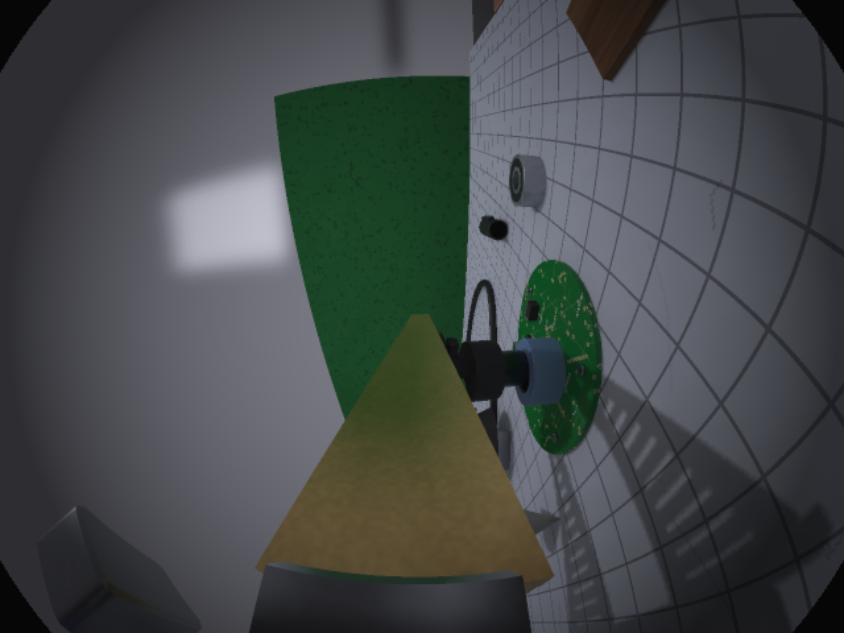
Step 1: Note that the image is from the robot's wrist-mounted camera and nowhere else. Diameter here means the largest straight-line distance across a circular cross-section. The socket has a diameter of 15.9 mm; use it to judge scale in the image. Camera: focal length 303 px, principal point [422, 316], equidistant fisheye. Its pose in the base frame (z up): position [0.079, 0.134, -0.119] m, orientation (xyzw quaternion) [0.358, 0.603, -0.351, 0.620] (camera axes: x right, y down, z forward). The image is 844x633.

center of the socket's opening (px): [522, 372]
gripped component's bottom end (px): [520, 367]
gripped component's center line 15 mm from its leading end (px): [486, 370]
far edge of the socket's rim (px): [517, 372]
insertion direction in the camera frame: [1.00, -0.02, -0.02]
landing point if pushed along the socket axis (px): [523, 367]
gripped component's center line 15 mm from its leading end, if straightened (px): [485, 369]
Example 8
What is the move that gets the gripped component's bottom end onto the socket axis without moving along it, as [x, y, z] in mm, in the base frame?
[2.4, 0.3, 0.0]
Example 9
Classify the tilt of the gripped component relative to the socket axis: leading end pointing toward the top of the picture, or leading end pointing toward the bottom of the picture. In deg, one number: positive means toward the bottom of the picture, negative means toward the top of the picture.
-2
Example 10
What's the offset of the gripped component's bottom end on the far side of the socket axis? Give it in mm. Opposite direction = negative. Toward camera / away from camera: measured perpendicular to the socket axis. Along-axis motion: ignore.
-1.3
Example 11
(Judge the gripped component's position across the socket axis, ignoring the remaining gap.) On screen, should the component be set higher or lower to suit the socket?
lower
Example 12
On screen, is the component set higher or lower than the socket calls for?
higher
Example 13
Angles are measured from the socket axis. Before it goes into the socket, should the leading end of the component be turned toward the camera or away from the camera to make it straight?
toward
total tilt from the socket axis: 10°
